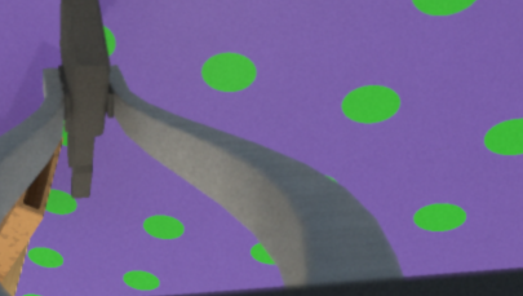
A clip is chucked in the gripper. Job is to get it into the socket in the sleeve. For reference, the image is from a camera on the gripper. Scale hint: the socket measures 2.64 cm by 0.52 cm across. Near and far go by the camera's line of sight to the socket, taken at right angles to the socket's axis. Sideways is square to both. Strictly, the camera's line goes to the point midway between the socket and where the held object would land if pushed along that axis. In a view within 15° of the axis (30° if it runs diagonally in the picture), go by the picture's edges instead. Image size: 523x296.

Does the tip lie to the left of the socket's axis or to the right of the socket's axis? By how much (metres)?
0.007 m right

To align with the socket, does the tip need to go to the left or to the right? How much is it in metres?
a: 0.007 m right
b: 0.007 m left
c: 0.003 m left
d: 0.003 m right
b

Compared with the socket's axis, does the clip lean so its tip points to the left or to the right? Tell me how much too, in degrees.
16.8° right

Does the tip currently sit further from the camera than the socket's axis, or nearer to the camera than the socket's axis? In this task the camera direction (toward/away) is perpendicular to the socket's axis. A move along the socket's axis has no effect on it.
Nearer

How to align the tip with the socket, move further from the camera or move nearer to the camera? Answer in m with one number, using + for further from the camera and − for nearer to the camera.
0.006

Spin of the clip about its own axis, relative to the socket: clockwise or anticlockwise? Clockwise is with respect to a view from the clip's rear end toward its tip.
Anticlockwise

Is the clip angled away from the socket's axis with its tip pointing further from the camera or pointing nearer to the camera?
Further

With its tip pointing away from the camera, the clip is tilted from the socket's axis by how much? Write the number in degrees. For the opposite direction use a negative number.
8.4

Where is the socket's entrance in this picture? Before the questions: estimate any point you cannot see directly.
[41, 169]

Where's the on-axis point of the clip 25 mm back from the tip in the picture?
[79, 98]

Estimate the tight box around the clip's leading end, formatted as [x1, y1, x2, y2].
[64, 124, 90, 198]

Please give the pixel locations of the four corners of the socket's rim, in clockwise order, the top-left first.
[42, 132], [58, 139], [39, 210], [22, 203]

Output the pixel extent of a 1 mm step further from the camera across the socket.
2.7

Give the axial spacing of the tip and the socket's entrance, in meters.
0.020

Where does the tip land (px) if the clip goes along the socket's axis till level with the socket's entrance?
[52, 197]

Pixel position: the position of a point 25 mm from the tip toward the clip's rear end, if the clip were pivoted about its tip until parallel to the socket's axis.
[113, 102]
